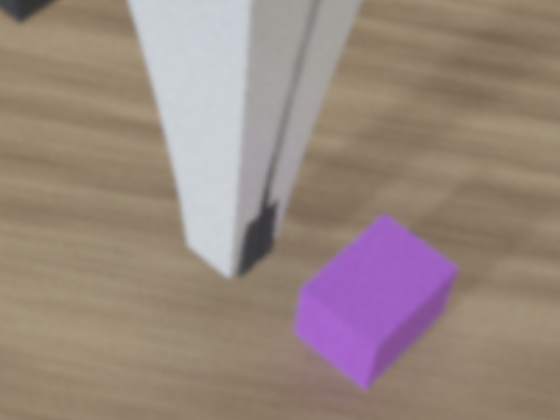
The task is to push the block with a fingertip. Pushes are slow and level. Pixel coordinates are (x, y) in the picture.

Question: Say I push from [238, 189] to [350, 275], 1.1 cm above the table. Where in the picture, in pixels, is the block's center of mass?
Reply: [374, 300]

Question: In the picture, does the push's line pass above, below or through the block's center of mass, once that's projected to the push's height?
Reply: Through it

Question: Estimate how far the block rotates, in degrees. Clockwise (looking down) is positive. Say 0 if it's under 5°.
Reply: 0
